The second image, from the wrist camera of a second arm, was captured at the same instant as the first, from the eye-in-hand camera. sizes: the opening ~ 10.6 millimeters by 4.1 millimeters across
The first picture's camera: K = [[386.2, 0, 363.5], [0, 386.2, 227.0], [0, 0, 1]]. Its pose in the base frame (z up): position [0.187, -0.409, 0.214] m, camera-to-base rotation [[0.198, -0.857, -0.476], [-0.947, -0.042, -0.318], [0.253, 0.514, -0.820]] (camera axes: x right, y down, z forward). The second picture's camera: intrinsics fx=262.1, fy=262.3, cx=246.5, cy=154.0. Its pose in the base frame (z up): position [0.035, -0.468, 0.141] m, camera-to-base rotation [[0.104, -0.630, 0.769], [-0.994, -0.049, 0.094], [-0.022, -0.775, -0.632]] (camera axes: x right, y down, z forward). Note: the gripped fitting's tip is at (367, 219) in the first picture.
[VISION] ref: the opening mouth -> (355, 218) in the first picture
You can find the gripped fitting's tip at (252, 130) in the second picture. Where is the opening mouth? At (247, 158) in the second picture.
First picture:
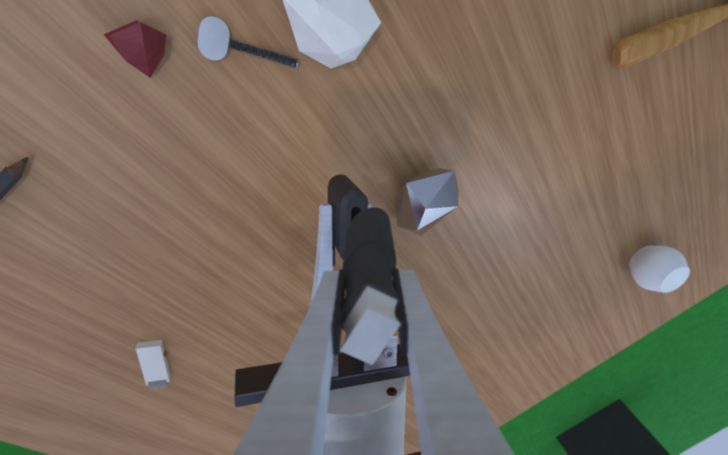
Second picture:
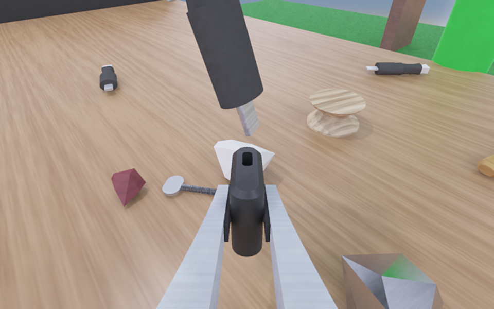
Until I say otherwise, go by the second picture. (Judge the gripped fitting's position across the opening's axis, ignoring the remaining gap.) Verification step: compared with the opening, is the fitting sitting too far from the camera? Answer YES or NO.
YES
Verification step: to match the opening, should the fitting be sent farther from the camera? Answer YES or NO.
NO
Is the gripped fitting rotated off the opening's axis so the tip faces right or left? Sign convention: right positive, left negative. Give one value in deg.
17
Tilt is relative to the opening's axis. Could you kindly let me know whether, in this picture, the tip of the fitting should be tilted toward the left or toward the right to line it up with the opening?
The tip should be tilted toward the left.
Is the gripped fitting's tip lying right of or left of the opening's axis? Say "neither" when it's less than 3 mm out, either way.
neither
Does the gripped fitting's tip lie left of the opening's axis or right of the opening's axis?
right
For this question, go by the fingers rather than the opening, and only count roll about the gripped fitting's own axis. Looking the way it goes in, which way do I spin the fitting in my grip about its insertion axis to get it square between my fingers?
Counterclockwise
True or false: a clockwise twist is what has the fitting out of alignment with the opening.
True
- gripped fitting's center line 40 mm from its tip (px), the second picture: (216, 15)
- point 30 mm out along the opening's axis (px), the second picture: (247, 80)
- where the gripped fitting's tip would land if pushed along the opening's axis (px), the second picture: (252, 154)
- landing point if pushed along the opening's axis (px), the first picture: (360, 210)
